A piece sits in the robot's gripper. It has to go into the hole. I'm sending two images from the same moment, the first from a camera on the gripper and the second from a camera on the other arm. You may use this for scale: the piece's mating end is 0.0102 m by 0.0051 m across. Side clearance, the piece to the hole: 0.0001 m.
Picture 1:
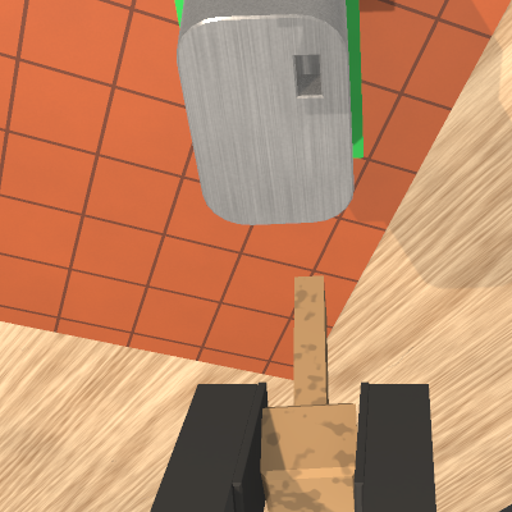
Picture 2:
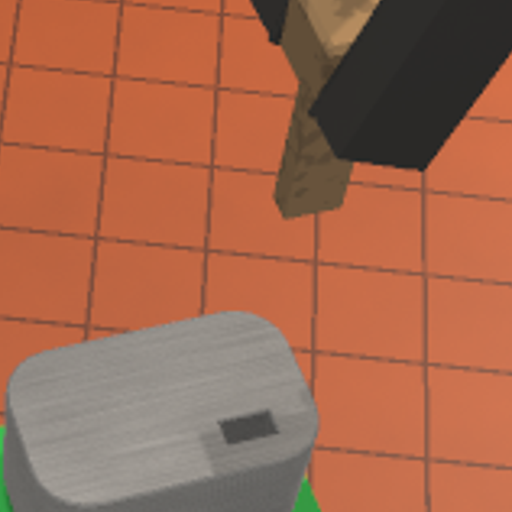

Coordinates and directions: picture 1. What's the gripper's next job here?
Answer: It's lined up and straight, so push it straight in.
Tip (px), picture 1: (310, 296)
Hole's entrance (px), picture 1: (308, 76)
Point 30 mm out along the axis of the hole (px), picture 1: (309, 163)
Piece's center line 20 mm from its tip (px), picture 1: (311, 384)
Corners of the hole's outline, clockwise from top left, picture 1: (294, 56), (319, 56), (321, 96), (298, 96)
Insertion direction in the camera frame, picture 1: [-0.06, -0.75, 0.65]
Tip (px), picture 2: (307, 202)
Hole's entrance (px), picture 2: (248, 427)
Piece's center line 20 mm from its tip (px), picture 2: (329, 116)
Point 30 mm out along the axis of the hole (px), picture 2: (271, 336)
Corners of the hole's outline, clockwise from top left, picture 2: (219, 421), (268, 410), (277, 432), (228, 443)
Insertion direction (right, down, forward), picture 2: [-0.08, 0.49, 0.87]
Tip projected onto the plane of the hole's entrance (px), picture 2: (249, 427)
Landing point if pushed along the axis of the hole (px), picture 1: (308, 76)

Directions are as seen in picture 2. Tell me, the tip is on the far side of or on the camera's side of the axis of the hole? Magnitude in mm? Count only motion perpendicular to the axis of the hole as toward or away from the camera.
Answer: 0.1 mm to the camera's side

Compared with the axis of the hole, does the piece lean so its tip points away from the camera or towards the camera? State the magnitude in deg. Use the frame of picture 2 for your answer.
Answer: 0°
